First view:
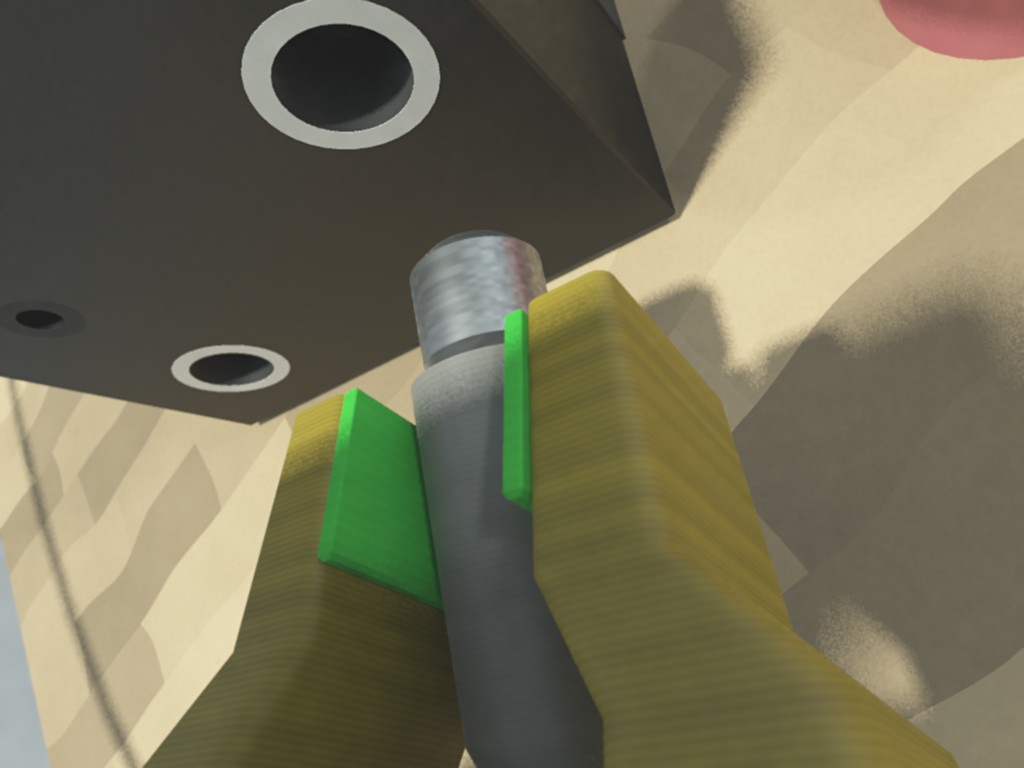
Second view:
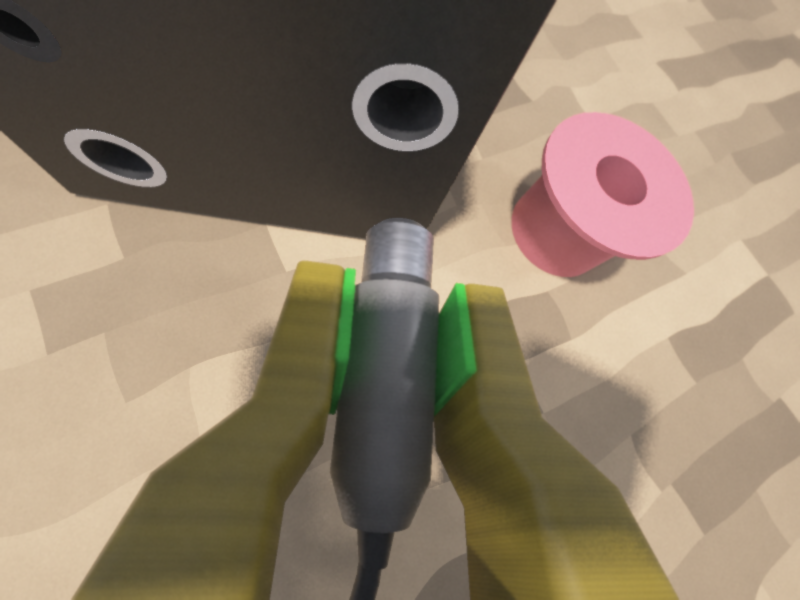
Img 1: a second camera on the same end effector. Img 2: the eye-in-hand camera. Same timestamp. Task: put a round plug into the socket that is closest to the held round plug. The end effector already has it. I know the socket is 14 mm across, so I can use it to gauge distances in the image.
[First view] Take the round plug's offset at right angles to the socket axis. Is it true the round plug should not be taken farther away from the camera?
Yes
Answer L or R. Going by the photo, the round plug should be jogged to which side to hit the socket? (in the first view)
L
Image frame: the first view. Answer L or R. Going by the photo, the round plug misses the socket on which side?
R
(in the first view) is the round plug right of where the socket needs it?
yes
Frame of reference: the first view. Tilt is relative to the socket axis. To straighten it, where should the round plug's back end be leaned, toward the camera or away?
It should be leaned toward the camera.
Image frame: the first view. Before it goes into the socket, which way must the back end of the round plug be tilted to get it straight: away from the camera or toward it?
The back end must be tilted 2° toward the camera.
